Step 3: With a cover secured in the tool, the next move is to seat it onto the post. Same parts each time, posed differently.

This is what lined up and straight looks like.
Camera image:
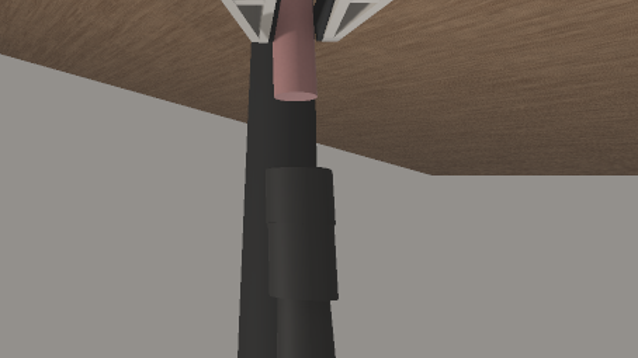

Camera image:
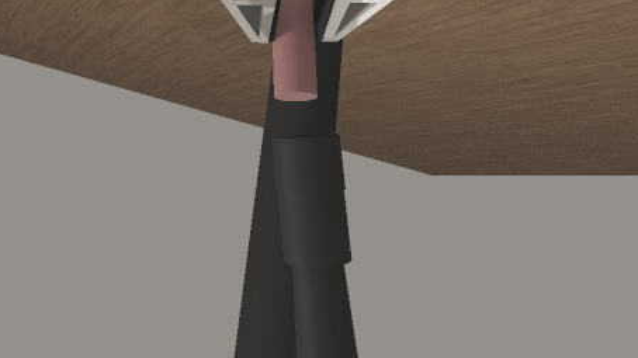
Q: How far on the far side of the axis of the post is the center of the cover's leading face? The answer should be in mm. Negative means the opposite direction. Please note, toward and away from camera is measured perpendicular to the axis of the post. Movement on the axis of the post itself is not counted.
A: -5
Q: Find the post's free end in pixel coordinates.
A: (295, 96)
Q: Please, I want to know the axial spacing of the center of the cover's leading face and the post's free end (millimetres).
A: 10

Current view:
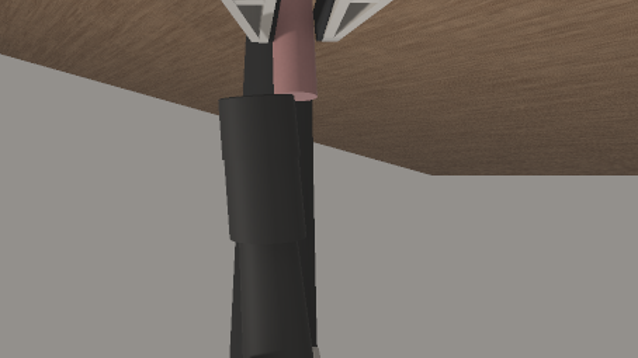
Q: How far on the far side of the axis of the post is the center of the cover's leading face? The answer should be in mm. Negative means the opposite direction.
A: -27
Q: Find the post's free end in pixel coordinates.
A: (295, 96)
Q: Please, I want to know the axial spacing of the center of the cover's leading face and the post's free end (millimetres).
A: 6

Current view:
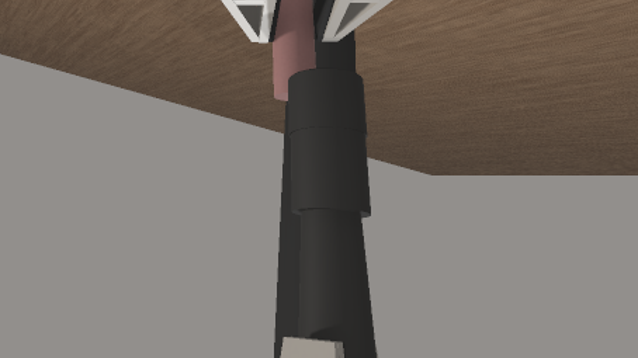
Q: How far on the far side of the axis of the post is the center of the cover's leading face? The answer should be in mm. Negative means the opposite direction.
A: -20
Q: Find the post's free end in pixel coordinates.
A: (295, 96)
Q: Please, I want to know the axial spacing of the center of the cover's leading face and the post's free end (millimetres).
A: 1

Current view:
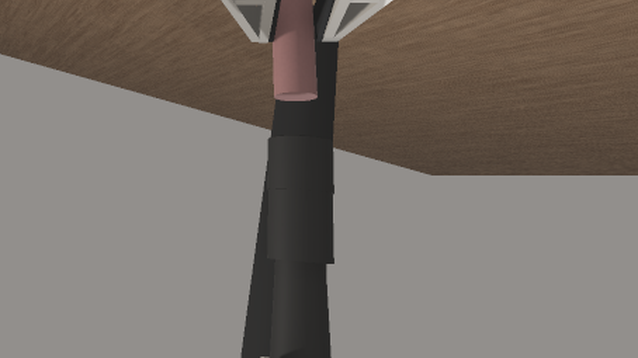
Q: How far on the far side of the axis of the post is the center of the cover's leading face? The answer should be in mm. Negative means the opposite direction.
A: 2
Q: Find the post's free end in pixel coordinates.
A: (295, 96)
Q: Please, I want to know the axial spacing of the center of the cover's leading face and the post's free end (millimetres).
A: 10

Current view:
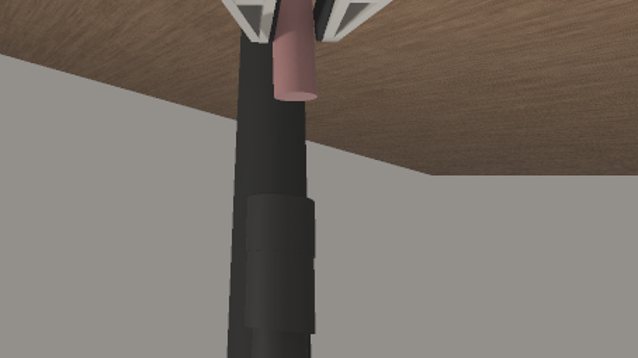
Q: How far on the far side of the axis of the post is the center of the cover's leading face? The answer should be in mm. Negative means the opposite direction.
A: 1
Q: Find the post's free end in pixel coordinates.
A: (295, 96)
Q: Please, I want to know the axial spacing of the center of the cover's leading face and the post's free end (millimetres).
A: 25
